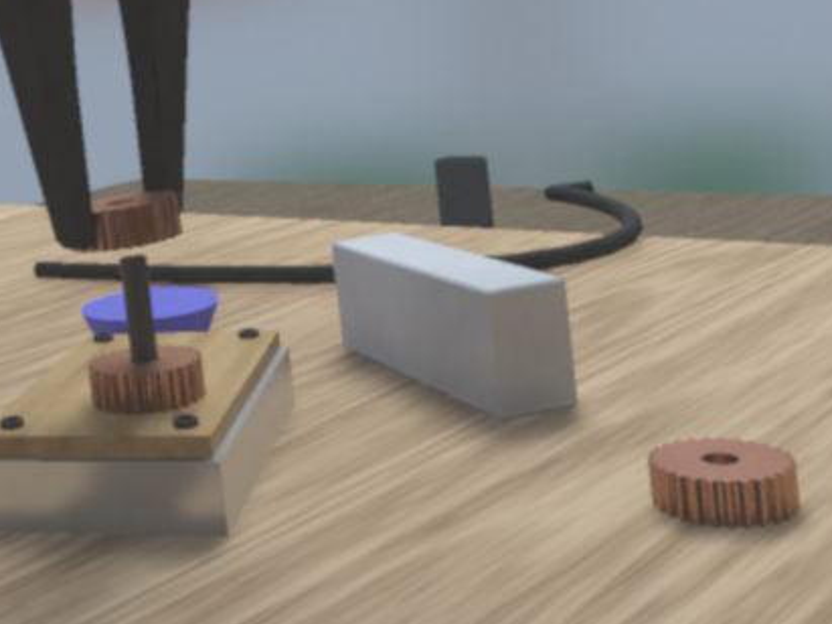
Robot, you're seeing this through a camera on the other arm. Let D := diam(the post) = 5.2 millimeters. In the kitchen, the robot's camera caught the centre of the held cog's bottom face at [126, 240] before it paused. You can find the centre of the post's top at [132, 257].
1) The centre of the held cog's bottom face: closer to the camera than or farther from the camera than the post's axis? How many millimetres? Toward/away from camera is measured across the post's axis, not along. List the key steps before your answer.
Bottom at [126, 240], post at [132, 257]
Gap along the axis ≈ 3.2 mm
Pushed straight on, it lands at [128, 257]
Its miss has a component of 0.7 px farther from the camera
Scale that way ≈ 0.99 px/mm
Offset = 0.7 / 0.99 = 0.7 mm
So: farther, 0.7 mm
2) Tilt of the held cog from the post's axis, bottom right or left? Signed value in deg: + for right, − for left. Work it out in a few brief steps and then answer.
Bottom at [126, 240]
10 mm back along its center line: [117, 188]
If it were straight, that would be at [120, 188]
The difference has a component of 2.6 px left
At about 5.28 px/mm, that's 2.6 / 5.28 = 0.5 mm
Its rear end leans asin(0.5 / 10) = 3° that way, so its bottom points right
So: +3
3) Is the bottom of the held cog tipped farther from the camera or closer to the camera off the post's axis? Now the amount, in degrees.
closer, 1°
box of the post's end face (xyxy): [119, 254, 146, 260]
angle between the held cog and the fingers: 3°
